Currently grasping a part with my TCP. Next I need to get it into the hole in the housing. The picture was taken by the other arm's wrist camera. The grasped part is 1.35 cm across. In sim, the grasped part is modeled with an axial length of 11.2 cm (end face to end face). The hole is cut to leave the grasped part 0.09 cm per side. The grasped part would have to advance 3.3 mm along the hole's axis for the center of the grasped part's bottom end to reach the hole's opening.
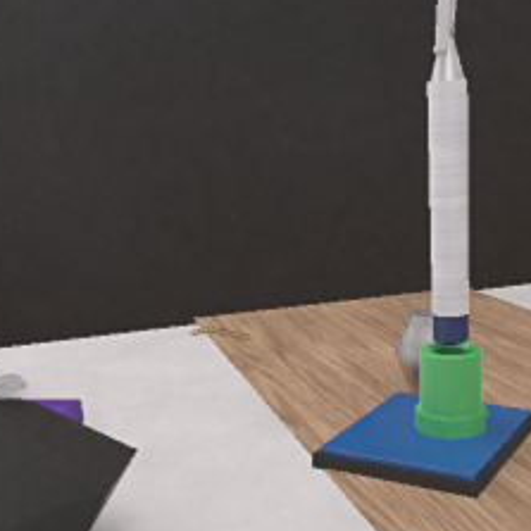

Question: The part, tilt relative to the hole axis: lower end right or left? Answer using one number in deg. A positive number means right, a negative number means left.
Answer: 1
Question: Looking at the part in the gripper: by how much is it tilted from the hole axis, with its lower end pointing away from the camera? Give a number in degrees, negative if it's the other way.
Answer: 0
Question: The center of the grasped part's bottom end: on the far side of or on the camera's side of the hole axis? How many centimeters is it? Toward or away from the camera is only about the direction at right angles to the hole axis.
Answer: Can't tell exactly from this view: probably between 0.40 cm to the camera's side and 1.10 cm to the far side. A closer look or another angle would help.
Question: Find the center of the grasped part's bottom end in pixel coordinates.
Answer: (450, 340)
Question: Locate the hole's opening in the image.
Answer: (451, 348)
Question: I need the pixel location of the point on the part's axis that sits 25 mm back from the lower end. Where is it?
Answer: (450, 276)
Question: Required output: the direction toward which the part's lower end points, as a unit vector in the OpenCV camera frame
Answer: [0.06, 0.95, 0.32]
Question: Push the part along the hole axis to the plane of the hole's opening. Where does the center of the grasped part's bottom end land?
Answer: (450, 349)
